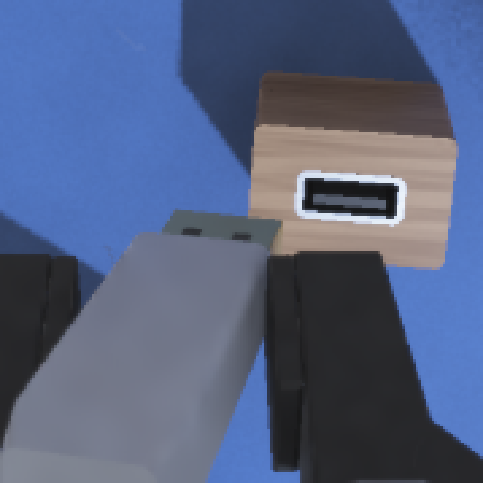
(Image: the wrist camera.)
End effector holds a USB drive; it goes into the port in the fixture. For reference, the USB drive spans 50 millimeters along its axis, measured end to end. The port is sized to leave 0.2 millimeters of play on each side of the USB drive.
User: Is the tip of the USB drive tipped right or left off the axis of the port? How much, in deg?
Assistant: right, 9°
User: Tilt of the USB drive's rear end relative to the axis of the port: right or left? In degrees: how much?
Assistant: left, 9°
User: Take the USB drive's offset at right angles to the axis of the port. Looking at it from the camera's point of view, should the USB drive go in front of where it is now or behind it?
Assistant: behind
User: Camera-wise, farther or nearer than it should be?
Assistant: Nearer
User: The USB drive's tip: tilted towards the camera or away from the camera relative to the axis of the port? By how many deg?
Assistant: away, 3°
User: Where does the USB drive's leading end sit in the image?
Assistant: [228, 233]
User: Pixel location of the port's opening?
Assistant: [350, 197]
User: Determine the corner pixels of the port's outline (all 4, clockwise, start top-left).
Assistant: [304, 177], [399, 184], [395, 218], [301, 211]
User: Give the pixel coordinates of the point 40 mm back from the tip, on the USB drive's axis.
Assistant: [117, 433]
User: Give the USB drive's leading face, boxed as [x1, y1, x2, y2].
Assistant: [174, 208, 283, 258]
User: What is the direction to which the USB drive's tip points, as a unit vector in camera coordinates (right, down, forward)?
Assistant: [0.21, -0.23, 0.95]
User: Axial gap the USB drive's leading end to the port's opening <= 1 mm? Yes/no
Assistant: no
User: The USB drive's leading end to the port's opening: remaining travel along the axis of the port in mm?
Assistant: 29.5 mm
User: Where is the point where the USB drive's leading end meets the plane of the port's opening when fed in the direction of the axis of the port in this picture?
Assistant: [244, 129]
